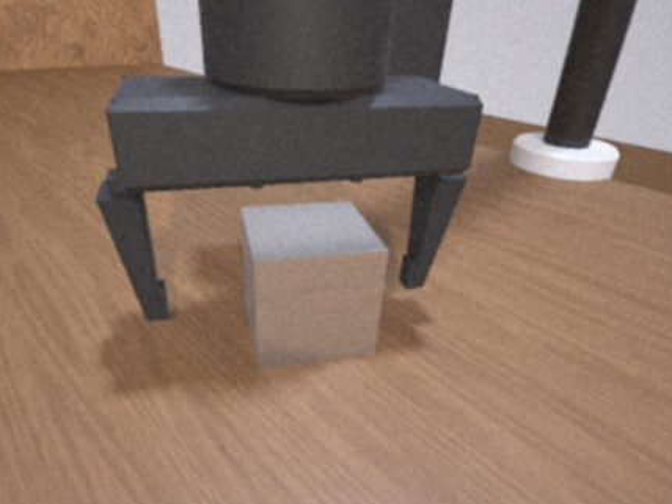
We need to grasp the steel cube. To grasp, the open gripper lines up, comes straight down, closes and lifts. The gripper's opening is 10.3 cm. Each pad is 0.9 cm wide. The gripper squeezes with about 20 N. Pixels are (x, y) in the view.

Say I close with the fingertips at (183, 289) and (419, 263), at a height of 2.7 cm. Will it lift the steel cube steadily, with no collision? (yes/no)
yes
